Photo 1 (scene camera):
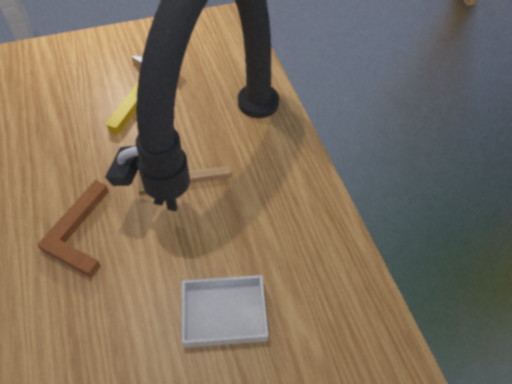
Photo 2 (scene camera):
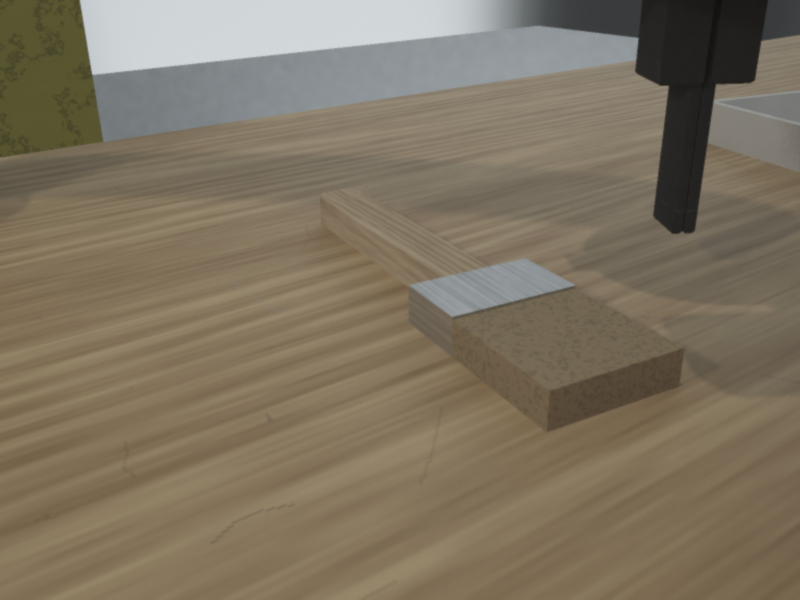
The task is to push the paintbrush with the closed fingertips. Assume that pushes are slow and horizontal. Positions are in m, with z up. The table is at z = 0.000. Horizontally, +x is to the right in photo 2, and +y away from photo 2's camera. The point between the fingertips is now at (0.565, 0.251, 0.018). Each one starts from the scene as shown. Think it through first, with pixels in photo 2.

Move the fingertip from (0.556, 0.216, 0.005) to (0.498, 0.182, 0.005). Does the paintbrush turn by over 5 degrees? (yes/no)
Center of mass: (468, 290)
Path: (673, 301) to (501, 354)
Looking along the push, its line passes 0.040 m left of the center of mass.
Pushing on the left turns it clockwise.
Answer: yes

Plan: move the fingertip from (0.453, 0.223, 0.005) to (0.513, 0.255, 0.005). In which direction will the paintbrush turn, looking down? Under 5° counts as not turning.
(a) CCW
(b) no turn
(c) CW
Center of mass: (468, 290)
Path: (348, 297) to (518, 258)
Looking along the push, its line passes 0.017 m left of the center of mass.
Pushing on the left turns it clockwise.
Answer: c

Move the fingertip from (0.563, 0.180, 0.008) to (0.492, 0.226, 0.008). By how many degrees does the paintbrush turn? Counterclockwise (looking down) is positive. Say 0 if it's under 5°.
Center of mass: (468, 290)
Path: (739, 348) to (468, 283)
Looking along the push, its line passes 0.001 m right of the center of mass.
The fingertip meets that side 61° from head-on, so it slides along it, and the force ends up left of the center of mass.
That turns it clockwise.
Answer: -15

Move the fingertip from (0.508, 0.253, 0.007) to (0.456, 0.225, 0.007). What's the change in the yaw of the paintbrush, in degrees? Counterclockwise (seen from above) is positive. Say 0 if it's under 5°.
Center of mass: (468, 290)
Path: (508, 255) to (357, 289)
Looking along the push, its line passes 0.017 m right of the center of mass.
Pushing on the right turns it counterclockwise.
Answer: 33

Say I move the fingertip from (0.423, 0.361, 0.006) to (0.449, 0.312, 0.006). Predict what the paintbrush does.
Center of mass: (468, 290)
Path: (301, 176) to (350, 208)
Looking along the push, its line passes 0.004 m left of the center of mass.
That leaves almost no lever to turn it.
Answer: It slides along with almost no turn.
